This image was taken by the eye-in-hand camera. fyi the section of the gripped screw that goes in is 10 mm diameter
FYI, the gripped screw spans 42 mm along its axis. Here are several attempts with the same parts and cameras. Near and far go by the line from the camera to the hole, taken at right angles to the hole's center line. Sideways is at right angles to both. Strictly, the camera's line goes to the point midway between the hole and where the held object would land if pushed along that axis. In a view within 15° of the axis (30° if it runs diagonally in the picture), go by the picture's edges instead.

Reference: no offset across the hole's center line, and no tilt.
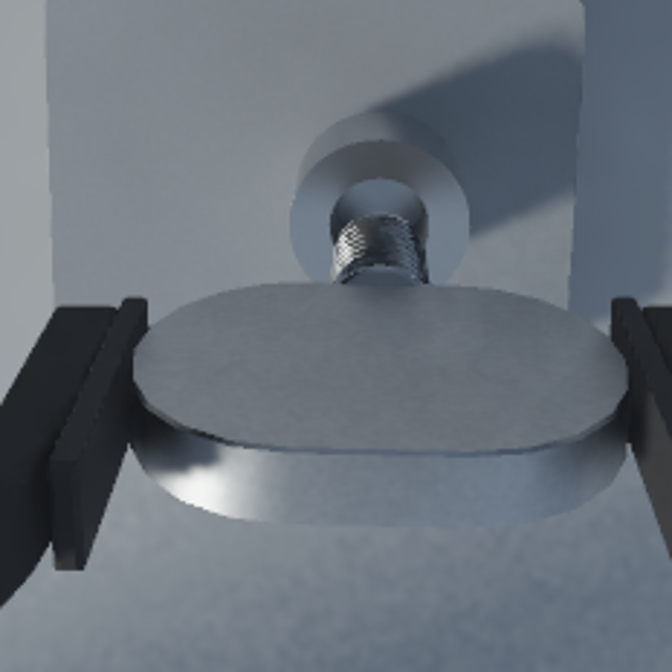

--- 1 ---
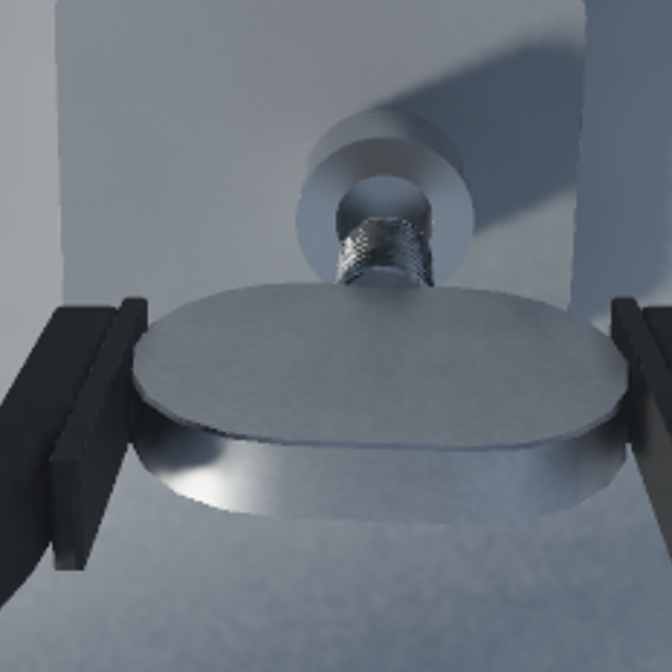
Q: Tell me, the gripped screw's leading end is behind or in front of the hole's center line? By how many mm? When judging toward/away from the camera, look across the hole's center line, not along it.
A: 0.0 mm
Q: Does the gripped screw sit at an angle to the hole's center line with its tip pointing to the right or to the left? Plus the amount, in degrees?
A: Right, 1°
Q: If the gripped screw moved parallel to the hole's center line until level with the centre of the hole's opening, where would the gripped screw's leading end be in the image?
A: x=385, y=222

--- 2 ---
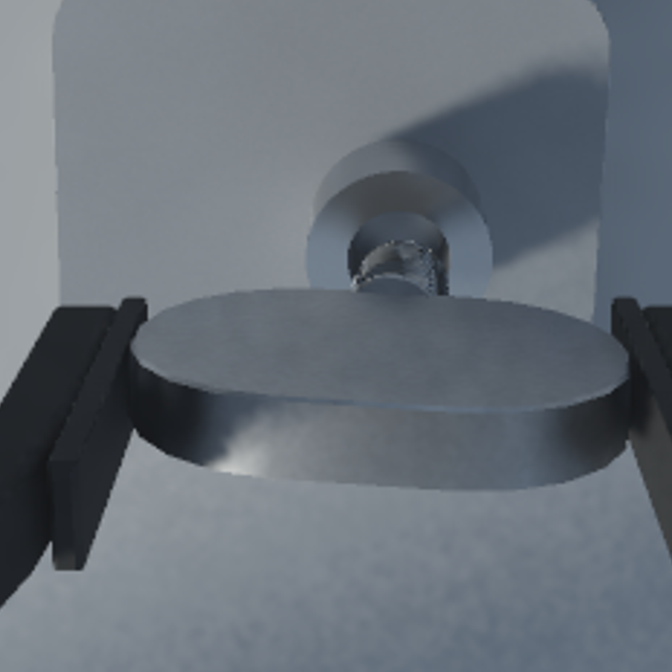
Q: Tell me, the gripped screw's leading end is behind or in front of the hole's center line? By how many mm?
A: Behind, 1.4 mm
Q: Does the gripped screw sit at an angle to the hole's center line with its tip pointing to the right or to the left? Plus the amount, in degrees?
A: Right, 5°
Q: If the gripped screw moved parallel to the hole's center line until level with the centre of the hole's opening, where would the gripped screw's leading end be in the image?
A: x=402, y=271

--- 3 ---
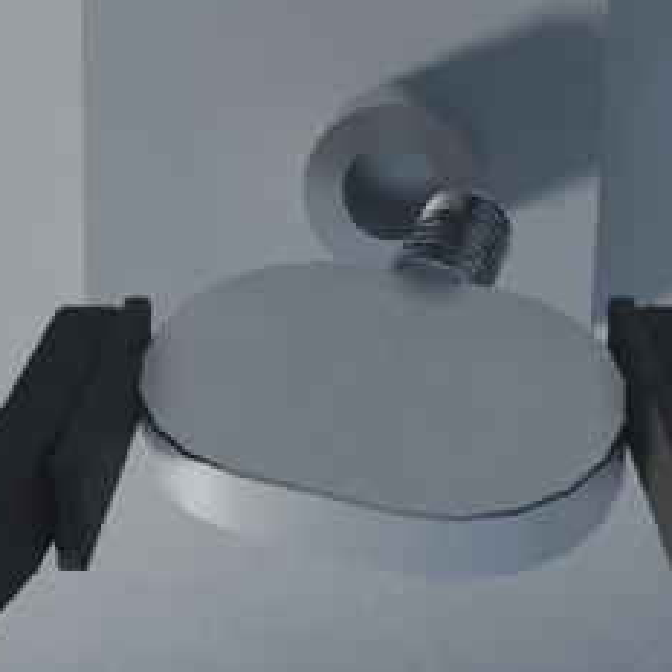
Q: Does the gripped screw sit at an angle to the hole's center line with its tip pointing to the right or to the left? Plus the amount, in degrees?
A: Right, 10°
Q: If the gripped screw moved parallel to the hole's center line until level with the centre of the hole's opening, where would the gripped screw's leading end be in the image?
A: x=471, y=200

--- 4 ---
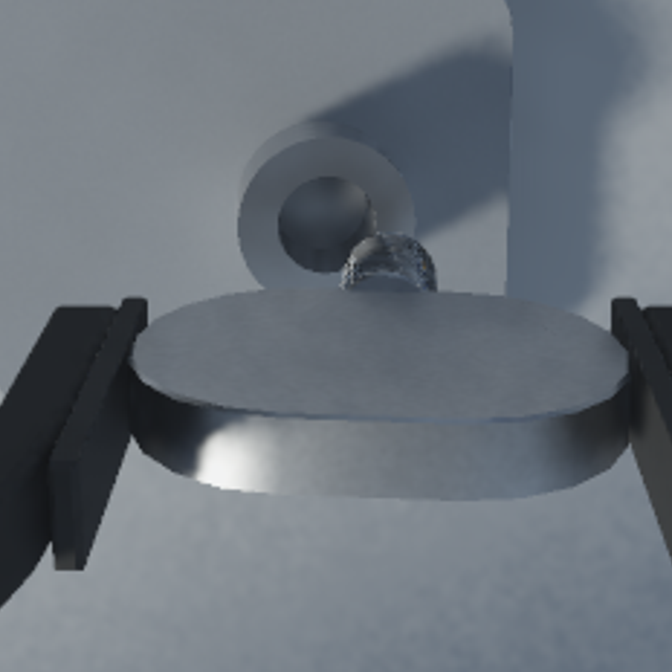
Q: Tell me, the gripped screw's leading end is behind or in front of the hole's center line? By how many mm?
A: Behind, 4.6 mm
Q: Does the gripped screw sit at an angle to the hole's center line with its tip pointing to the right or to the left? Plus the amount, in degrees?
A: Right, 9°
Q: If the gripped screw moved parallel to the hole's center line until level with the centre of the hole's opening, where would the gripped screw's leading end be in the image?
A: x=377, y=248

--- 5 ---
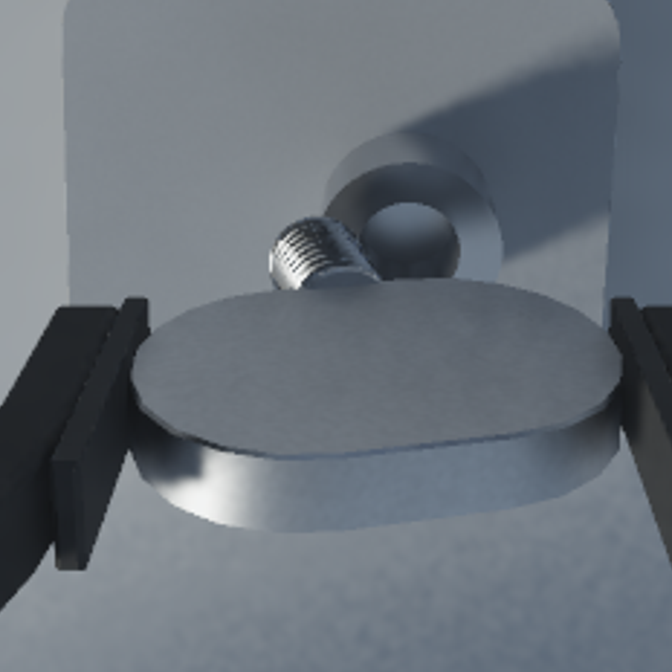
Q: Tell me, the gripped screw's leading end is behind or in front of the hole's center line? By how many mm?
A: In front, 0.2 mm
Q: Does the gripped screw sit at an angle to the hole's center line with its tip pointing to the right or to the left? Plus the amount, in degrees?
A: Left, 15°
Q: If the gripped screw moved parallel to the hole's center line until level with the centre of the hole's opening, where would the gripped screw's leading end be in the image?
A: x=315, y=245

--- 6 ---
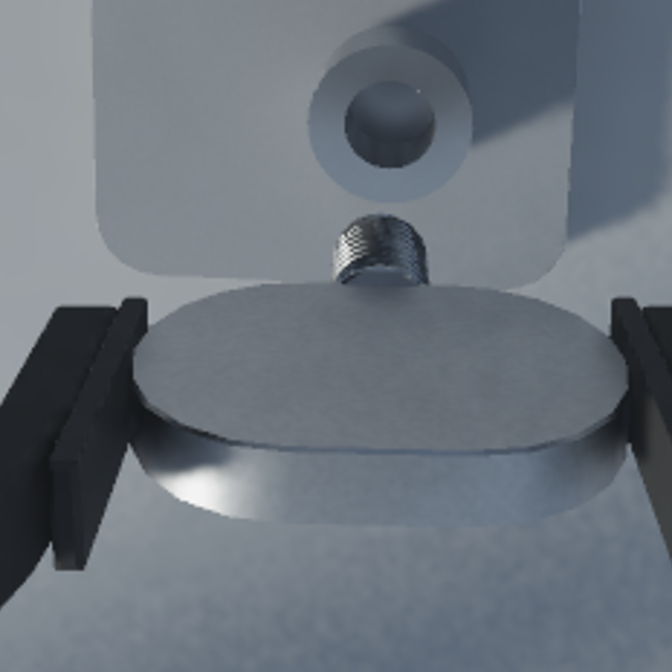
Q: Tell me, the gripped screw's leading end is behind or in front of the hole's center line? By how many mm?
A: Behind, 7.1 mm
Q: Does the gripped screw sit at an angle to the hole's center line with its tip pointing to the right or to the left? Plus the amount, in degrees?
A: Left, 2°
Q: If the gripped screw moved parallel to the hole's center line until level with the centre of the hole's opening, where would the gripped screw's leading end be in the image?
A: x=387, y=180

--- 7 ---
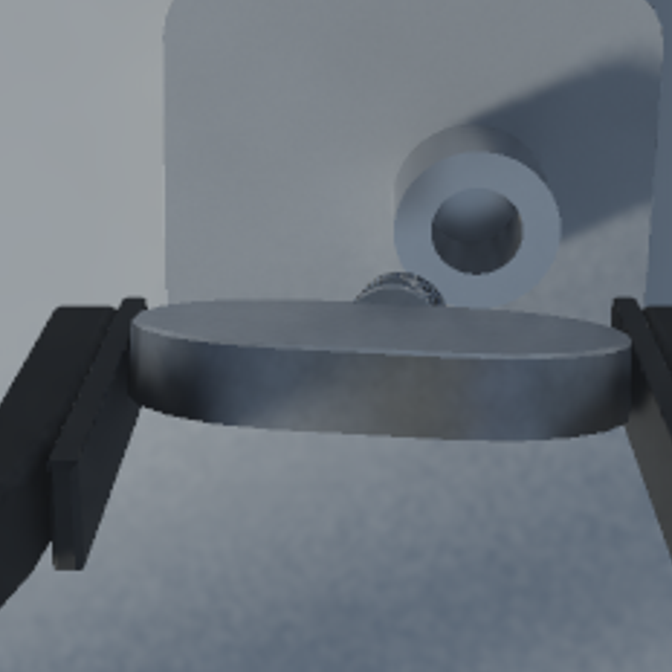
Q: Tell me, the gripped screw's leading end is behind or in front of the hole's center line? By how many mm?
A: Behind, 0.4 mm
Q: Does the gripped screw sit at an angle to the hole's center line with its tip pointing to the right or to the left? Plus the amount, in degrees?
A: Right, 2°
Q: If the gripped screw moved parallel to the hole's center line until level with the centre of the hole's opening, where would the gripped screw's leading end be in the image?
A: x=398, y=243
